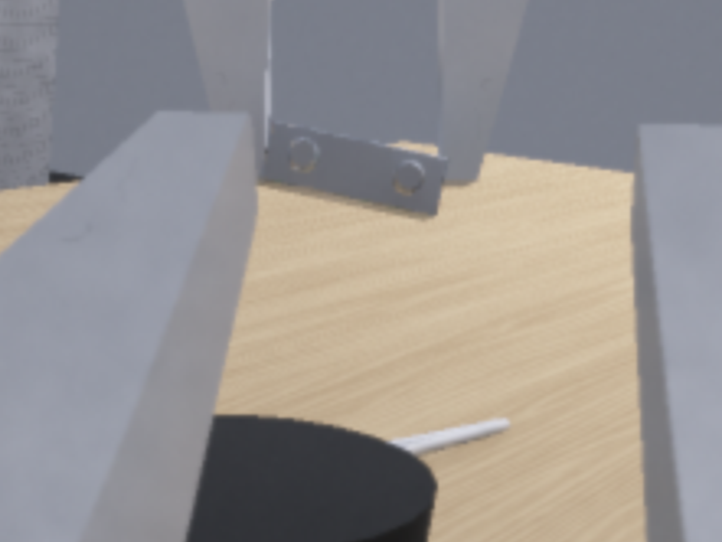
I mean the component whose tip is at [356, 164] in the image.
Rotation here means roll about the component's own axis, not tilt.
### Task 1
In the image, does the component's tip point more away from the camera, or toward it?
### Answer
Toward
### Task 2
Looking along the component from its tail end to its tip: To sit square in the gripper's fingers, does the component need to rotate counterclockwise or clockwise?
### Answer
Clockwise
